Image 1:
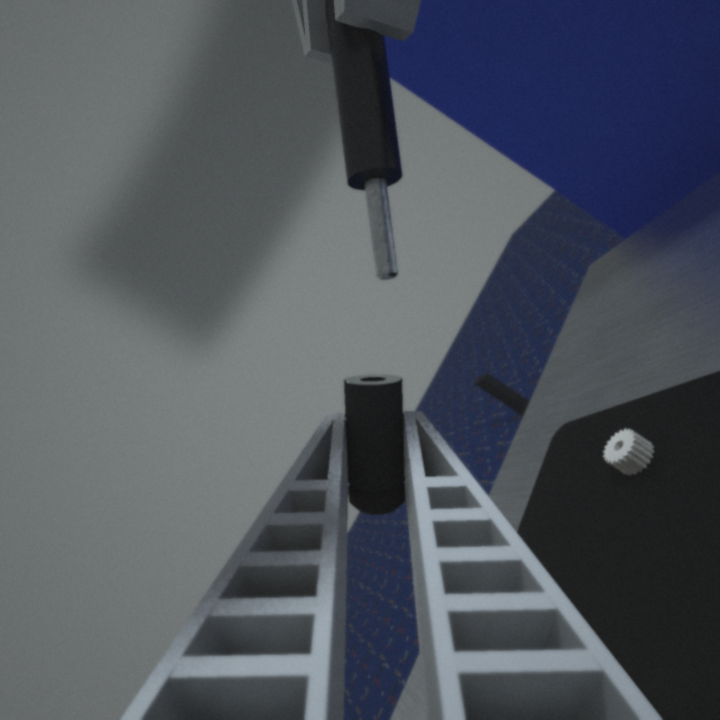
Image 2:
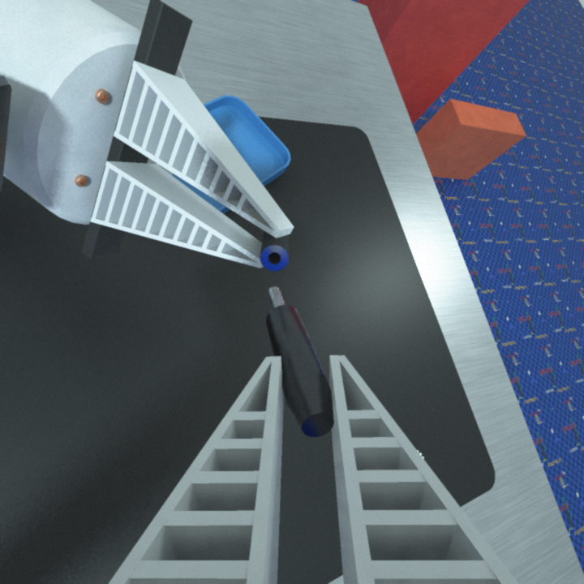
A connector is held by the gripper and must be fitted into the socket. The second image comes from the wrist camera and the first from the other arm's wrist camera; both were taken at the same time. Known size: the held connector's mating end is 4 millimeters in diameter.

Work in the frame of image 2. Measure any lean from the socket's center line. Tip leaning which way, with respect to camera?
Away from the camera.
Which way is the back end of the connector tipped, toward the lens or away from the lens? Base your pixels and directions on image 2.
Toward the lens
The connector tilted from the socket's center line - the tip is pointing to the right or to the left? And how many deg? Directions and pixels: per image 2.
left, 10.1°
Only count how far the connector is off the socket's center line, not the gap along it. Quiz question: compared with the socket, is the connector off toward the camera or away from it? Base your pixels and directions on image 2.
Away from it
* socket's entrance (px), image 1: (372,379)
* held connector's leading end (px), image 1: (387,278)
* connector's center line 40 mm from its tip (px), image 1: (359,59)
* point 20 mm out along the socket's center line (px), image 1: (369,267)
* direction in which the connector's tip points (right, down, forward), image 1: [0.13, 0.99, -0.01]
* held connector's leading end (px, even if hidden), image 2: (273,291)
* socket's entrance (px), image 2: (274,258)
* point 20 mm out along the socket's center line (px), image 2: (273,283)
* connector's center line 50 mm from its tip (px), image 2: (309,399)
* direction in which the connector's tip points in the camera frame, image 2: [-0.19, -0.46, 0.87]
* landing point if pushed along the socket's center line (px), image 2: (275,267)
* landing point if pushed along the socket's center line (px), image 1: (390,377)
